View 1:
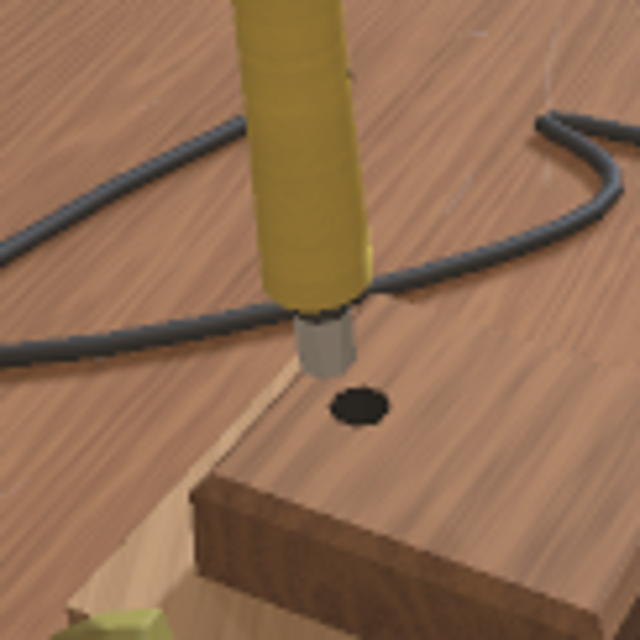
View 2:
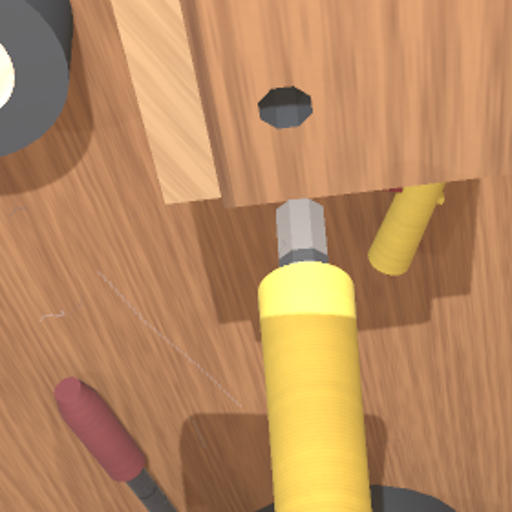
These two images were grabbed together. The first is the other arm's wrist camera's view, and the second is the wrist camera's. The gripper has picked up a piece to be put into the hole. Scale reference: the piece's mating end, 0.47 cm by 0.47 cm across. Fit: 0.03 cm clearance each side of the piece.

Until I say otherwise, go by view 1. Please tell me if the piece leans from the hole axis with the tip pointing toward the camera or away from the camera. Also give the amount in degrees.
Away, 3.4°

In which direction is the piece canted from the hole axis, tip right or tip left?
Right

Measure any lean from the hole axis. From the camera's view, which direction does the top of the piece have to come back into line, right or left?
Right

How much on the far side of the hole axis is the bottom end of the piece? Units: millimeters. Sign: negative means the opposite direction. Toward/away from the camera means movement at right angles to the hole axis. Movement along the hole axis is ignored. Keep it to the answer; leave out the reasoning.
-5

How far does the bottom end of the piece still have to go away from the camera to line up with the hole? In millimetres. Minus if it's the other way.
+5
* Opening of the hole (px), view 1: (359, 406)
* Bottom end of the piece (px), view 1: (327, 360)
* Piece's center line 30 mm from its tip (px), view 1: (294, 70)
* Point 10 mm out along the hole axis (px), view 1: (357, 318)
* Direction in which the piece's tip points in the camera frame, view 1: [0.02, 0.82, 0.57]
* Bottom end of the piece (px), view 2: (299, 213)
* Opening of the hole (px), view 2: (285, 107)
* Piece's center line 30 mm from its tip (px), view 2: (321, 486)
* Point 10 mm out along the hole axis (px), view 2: (292, 177)
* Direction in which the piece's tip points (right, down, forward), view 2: [-0.07, -0.81, 0.58]
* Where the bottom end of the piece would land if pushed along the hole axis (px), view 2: (293, 148)
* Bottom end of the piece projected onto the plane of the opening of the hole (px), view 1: (330, 444)
